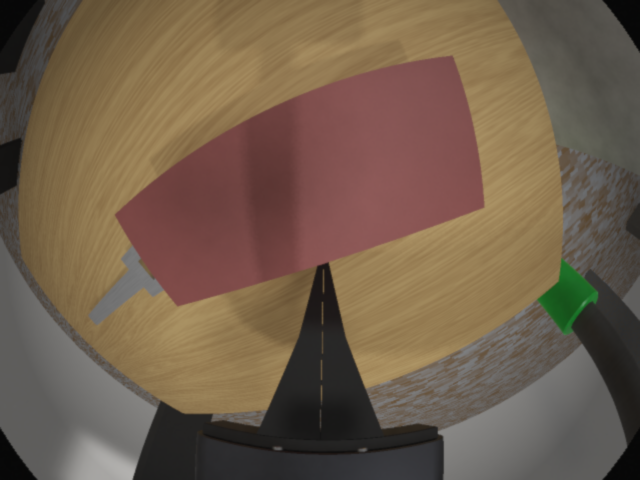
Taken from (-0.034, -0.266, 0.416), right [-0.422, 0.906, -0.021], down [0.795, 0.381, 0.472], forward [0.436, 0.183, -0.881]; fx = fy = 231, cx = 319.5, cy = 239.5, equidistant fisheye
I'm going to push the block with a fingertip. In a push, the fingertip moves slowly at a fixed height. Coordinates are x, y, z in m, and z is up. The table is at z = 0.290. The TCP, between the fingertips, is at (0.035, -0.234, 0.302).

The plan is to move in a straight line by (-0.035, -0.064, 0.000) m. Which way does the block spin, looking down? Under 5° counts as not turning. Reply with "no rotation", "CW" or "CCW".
CW

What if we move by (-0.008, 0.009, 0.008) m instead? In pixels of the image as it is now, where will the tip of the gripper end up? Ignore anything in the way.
(344, 264)

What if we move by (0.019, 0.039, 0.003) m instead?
(363, 305)
